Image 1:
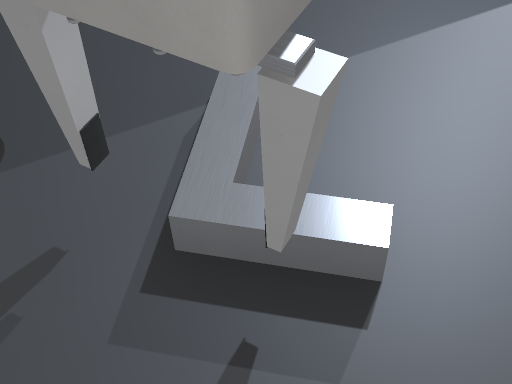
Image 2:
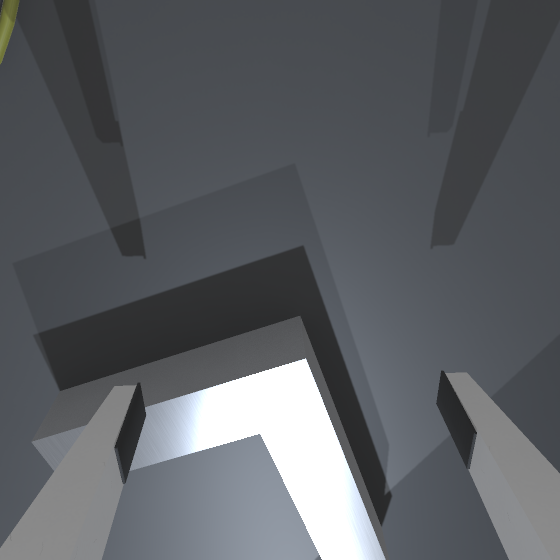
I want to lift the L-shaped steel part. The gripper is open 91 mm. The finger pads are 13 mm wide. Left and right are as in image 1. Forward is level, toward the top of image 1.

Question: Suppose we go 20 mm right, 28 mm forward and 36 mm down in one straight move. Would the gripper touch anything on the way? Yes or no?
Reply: Yes
